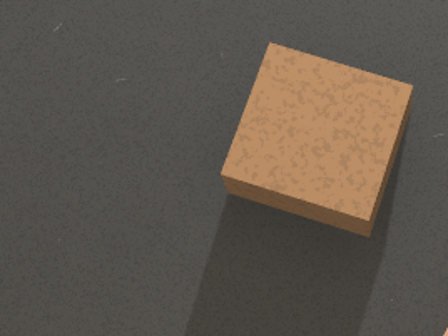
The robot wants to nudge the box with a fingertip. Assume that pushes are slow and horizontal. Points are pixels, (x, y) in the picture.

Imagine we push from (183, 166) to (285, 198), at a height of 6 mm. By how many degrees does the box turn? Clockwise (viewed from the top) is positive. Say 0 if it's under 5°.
-24
